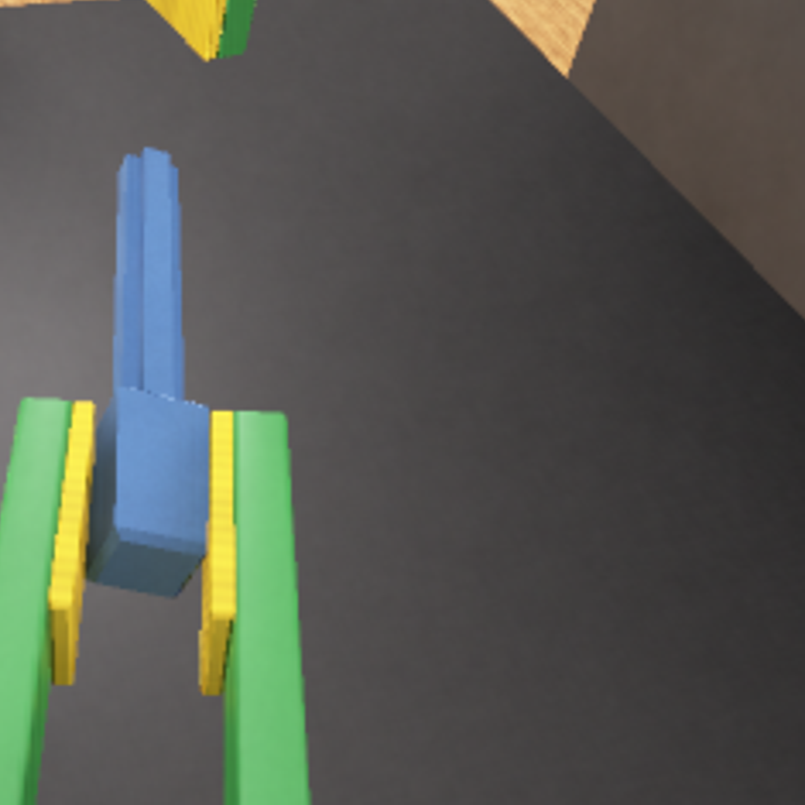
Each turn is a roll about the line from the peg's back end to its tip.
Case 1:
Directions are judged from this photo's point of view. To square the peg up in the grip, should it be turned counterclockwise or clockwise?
Counterclockwise
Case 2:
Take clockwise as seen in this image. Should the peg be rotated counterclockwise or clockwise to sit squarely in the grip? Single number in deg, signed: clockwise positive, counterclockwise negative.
-17.5
